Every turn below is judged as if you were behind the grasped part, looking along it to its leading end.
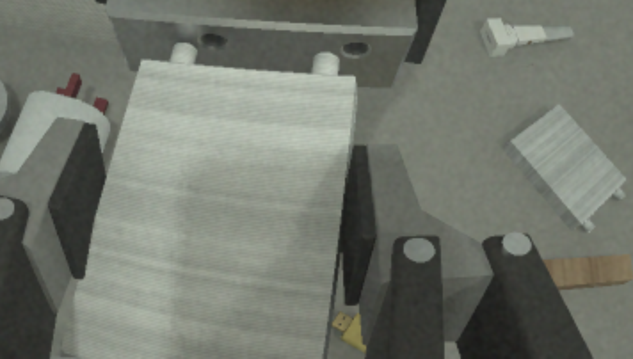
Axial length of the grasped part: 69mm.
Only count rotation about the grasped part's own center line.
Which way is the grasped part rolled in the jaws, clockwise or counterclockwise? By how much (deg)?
Counterclockwise, 10 deg
